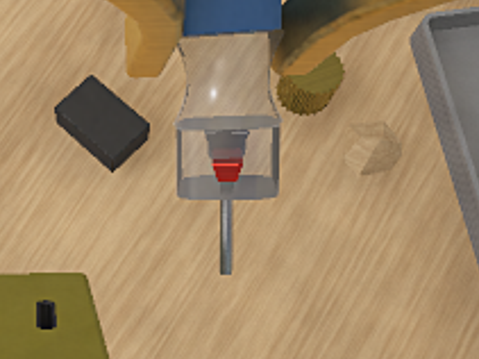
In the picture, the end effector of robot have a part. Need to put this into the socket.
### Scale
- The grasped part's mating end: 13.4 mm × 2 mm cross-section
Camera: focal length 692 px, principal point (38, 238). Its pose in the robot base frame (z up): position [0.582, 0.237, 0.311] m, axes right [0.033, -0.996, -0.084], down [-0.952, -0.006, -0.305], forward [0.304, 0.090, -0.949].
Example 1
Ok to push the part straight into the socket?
Not yet. Swing the part's back end 2° right, pivoting on its tip. Turn it 15° counterclockwise, as seen from its back end. Move the part 30.2 mm left and 6.7 mm towards the camera. Then push it straight in.
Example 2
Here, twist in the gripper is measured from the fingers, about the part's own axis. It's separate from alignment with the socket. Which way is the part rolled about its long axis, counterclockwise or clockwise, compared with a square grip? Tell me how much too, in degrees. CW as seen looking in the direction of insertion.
Clockwise, 15°
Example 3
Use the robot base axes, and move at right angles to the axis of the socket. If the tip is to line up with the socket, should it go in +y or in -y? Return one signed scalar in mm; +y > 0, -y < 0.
30.5
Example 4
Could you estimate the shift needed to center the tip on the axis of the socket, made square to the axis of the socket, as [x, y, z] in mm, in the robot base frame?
[-2.6, 30.5, 4.4]
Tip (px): (225, 263)
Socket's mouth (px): (46, 314)
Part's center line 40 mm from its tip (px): (227, 19)
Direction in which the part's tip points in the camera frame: [0.06, 0.97, 0.25]
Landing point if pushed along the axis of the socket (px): (223, 306)
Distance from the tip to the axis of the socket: 30.9 mm
